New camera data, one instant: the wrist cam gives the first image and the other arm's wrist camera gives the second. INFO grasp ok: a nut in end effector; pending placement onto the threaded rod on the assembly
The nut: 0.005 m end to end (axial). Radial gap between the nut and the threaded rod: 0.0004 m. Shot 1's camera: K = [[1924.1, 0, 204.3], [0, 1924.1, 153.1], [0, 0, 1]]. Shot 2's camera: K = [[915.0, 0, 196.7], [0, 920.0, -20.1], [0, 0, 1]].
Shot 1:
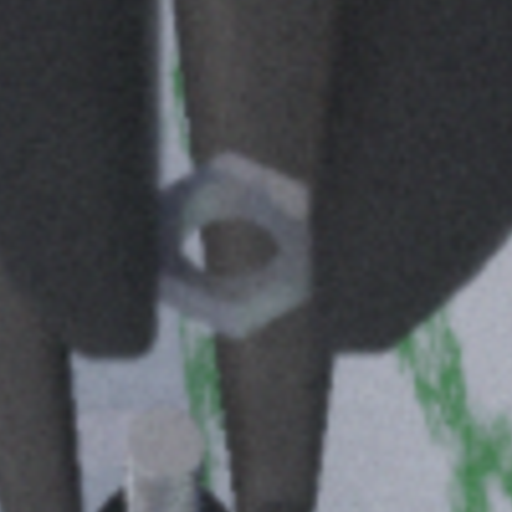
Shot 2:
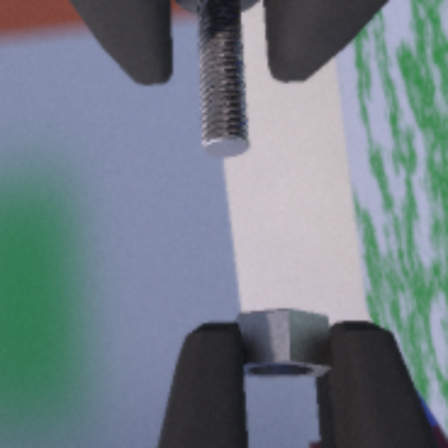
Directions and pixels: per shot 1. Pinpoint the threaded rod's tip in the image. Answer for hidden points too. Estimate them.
[165, 442]

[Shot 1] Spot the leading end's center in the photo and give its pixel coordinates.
[231, 263]

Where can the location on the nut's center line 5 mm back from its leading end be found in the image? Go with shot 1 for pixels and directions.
[232, 228]

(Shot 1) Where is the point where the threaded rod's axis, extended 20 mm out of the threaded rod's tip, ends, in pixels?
[166, 322]

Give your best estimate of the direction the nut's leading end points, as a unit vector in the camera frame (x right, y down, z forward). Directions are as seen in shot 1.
[0.01, 0.49, 0.87]

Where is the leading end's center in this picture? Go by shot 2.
[279, 319]

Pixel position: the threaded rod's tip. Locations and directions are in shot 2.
[225, 148]

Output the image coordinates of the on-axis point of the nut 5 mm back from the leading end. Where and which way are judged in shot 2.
[281, 369]

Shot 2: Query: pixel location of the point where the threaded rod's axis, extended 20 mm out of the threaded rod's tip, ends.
[234, 319]

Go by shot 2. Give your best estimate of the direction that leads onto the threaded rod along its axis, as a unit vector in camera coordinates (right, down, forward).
[-0.03, -0.83, 0.55]

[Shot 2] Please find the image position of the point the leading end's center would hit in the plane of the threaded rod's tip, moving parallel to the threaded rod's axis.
[265, 136]

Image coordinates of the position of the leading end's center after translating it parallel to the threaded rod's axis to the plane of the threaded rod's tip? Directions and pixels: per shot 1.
[222, 394]

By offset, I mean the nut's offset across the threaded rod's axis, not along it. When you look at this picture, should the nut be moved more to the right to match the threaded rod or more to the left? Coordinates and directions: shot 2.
left

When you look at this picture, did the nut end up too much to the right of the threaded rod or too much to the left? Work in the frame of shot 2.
right

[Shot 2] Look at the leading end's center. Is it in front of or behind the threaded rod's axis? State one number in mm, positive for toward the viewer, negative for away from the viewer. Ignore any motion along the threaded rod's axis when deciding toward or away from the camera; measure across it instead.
3.0

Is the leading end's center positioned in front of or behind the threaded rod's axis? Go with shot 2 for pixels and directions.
In front

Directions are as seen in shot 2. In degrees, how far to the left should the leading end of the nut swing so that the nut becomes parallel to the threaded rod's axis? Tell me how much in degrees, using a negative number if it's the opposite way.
2

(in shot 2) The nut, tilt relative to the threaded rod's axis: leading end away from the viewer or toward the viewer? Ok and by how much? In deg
Toward, 1°
